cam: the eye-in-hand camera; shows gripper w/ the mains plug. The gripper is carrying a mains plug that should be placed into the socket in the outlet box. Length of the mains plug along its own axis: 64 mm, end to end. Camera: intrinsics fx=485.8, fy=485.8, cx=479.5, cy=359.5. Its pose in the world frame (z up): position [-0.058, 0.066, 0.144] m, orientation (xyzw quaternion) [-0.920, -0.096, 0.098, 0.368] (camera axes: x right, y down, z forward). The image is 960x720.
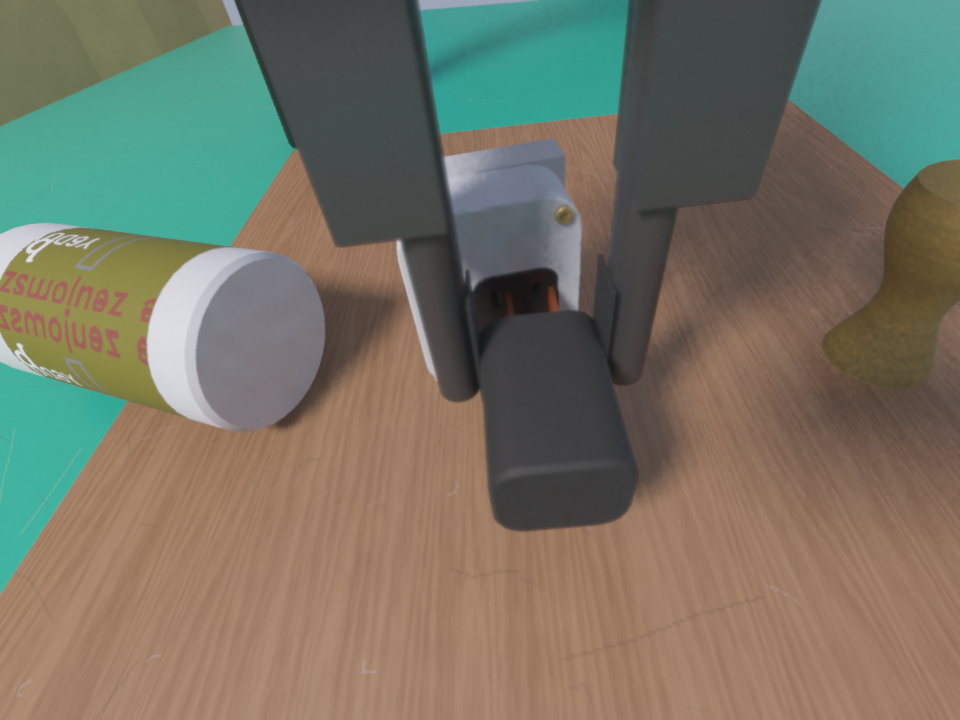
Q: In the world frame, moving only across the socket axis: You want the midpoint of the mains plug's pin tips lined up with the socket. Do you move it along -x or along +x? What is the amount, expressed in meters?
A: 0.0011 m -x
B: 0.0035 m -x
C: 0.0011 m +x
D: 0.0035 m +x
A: B

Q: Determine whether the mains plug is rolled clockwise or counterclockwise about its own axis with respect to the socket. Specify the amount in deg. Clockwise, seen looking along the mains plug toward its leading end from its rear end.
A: 0.0°

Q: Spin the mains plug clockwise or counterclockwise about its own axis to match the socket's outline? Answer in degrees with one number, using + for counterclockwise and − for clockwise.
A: 0.0

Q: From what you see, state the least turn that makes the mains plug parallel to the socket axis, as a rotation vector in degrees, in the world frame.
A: [-2, -1, 6]

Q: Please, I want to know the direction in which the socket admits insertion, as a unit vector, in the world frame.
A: [-0.39, 0.92, 0.00]
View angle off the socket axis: 40.8°
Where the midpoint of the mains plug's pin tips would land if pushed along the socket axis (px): [529, 307]

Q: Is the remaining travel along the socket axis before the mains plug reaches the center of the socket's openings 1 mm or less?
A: Yes
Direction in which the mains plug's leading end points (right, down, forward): [-0.04, -0.73, 0.68]
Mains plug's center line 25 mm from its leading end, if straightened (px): [550, 366]

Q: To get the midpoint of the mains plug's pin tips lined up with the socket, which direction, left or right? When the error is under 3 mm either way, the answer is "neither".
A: Left

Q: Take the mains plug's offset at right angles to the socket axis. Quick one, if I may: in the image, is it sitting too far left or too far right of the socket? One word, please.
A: right

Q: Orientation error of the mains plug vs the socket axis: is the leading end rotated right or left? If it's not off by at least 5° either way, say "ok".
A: Right

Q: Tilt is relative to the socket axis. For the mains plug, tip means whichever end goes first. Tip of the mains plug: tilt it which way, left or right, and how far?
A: 6.4° to the left
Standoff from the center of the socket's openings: 0.0008 m
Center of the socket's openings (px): [517, 310]
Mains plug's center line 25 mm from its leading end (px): [540, 369]
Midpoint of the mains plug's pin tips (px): [530, 309]
